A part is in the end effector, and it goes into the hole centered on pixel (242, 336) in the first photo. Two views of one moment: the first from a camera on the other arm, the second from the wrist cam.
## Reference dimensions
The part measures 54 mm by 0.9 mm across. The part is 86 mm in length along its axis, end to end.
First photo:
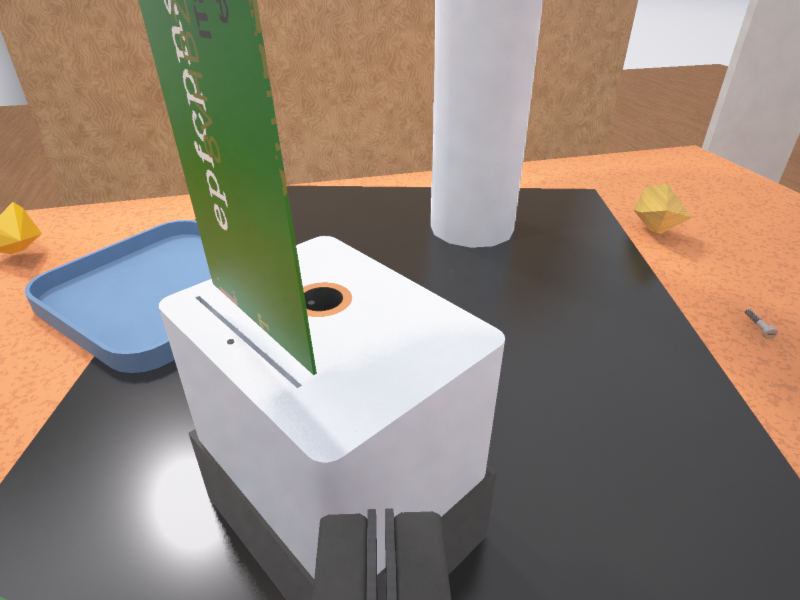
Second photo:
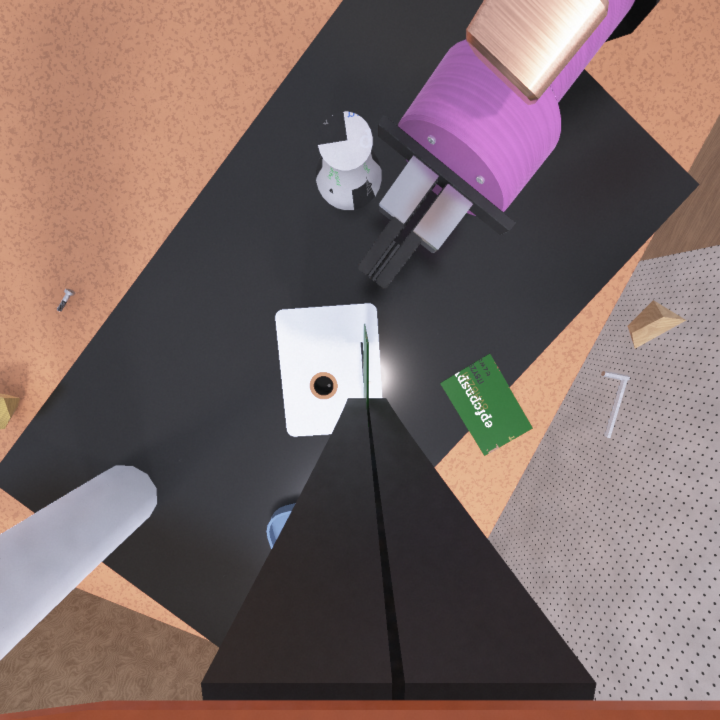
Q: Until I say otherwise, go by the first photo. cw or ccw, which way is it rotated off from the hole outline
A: cw
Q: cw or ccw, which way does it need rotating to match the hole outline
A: ccw
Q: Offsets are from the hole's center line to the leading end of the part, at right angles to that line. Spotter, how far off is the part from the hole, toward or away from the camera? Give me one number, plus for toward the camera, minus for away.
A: +12 mm
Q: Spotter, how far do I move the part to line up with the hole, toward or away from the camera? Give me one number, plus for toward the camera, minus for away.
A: -12 mm
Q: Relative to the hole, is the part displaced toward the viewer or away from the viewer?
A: Toward the viewer
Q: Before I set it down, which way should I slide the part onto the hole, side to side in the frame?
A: Left
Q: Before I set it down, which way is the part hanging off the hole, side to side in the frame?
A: Right
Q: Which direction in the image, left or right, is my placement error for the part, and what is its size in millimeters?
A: Right, 4 mm
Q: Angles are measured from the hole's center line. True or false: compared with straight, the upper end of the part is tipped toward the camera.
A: False
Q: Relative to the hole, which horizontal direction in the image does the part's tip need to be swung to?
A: Left
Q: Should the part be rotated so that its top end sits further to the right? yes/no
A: yes
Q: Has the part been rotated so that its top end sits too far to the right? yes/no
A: no
